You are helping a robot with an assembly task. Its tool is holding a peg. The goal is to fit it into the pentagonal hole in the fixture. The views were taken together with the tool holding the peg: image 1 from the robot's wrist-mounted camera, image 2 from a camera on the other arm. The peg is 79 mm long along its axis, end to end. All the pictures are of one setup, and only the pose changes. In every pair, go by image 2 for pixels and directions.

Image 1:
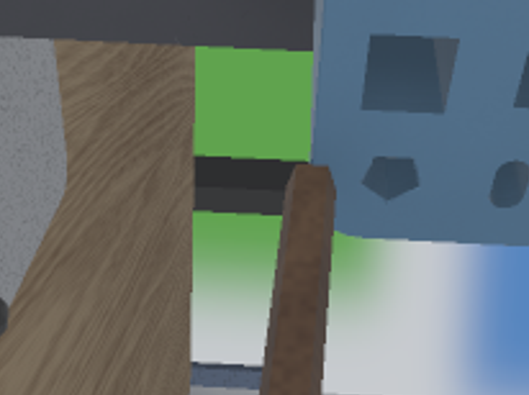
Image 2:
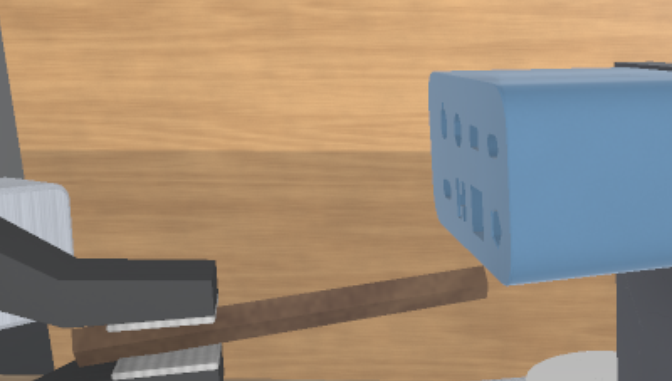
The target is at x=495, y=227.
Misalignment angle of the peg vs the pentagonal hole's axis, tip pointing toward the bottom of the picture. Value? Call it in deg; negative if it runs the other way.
-2.8

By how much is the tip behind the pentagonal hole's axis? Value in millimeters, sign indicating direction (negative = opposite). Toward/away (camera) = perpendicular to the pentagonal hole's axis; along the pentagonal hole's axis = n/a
3.9
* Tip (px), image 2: x=484, y=280
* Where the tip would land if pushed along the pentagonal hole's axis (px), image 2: x=496, y=279

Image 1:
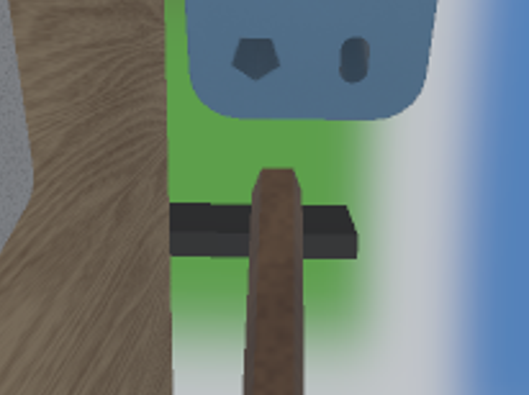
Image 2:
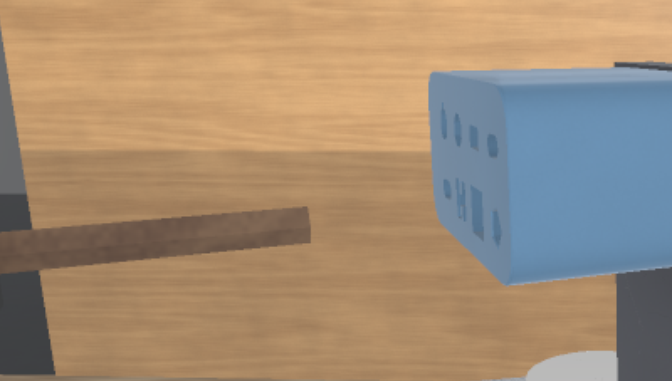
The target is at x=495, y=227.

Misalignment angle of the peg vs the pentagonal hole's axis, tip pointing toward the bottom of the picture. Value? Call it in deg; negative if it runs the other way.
-0.7

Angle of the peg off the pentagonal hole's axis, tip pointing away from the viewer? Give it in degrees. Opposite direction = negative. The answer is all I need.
2.8

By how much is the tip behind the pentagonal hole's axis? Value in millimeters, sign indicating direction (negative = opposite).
-1.0
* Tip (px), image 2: x=308, y=223
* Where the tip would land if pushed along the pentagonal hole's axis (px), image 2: x=495, y=208

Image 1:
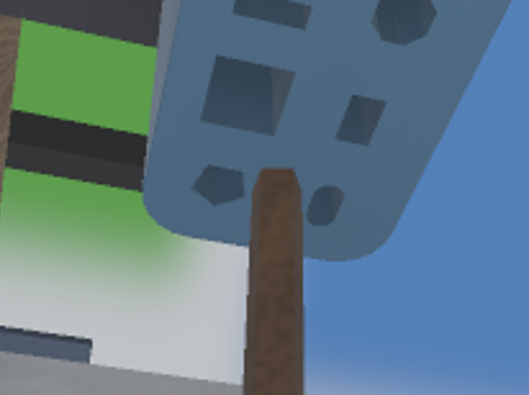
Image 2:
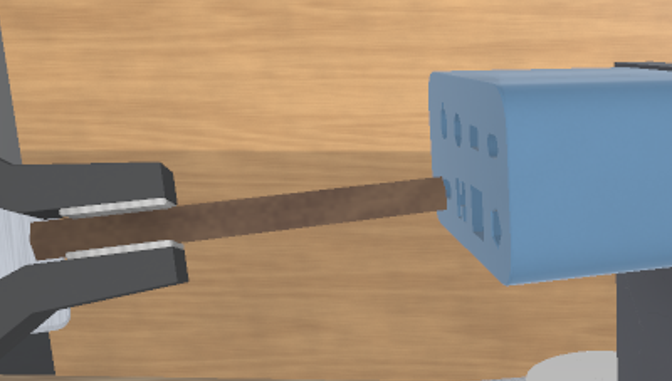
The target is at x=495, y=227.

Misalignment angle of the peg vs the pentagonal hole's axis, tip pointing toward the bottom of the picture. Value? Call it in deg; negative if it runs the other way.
-2.6

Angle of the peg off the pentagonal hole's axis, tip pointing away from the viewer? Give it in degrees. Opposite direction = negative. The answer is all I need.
-1.5

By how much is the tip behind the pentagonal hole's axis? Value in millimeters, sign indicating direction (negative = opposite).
8.6
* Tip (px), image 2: x=443, y=193
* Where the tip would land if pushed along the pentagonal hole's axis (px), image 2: x=483, y=190

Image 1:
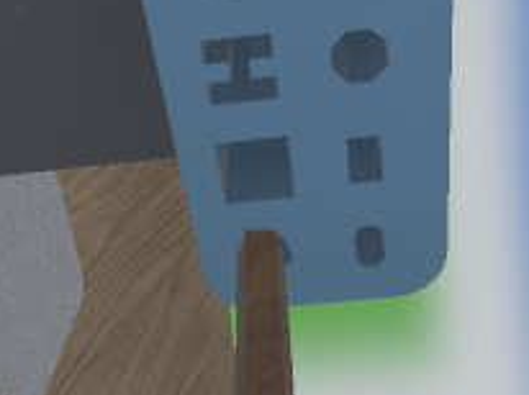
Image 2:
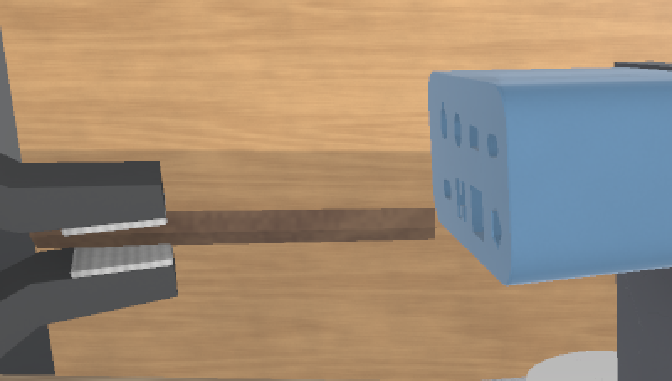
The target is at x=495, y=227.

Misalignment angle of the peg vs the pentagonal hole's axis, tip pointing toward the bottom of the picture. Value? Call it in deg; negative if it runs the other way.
3.9

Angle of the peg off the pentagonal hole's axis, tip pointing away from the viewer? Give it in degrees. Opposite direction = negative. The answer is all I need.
-6.9

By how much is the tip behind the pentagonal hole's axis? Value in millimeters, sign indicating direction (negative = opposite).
10.8
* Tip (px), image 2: x=434, y=221
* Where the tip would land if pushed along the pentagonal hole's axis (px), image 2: x=483, y=217
